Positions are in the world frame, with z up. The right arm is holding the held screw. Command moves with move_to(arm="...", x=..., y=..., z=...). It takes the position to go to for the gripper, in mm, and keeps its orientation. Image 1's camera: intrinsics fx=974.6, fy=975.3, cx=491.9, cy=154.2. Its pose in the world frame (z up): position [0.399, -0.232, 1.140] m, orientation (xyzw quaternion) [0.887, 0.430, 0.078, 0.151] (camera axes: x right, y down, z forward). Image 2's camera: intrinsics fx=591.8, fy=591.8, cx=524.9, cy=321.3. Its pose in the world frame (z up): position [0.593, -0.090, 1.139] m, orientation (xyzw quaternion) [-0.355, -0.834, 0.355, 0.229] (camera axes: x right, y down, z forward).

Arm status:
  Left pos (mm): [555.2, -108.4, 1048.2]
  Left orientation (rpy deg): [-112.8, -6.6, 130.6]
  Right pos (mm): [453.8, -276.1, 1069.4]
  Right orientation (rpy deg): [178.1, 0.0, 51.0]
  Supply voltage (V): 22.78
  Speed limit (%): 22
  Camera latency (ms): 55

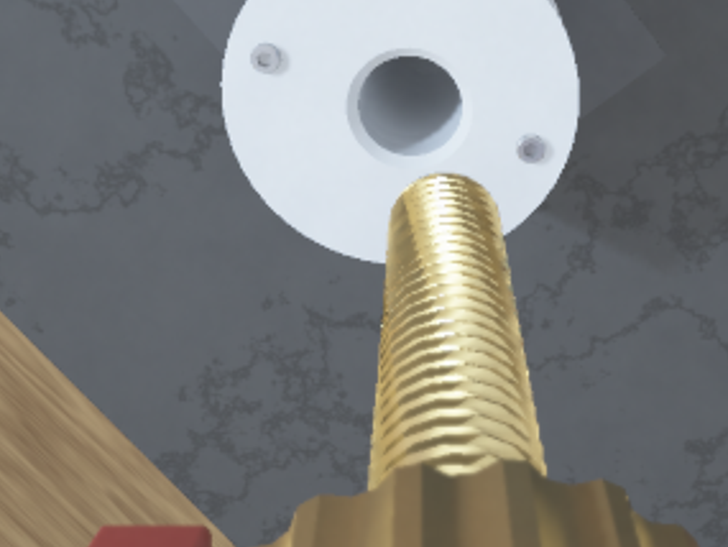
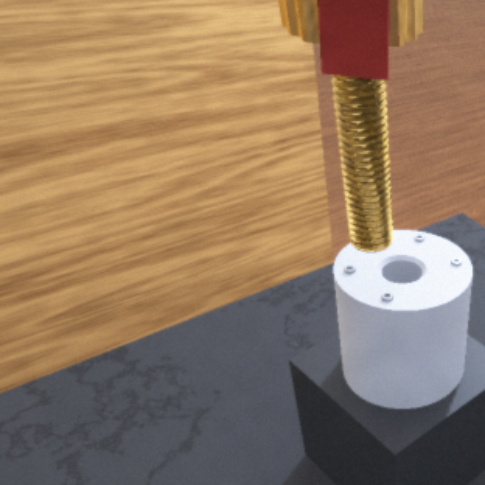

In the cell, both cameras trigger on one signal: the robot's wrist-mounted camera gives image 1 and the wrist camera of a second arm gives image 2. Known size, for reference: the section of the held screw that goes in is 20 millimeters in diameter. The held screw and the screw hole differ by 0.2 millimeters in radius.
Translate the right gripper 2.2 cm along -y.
move_to(arm="right", x=453.8, y=-298.1, z=1069.4)
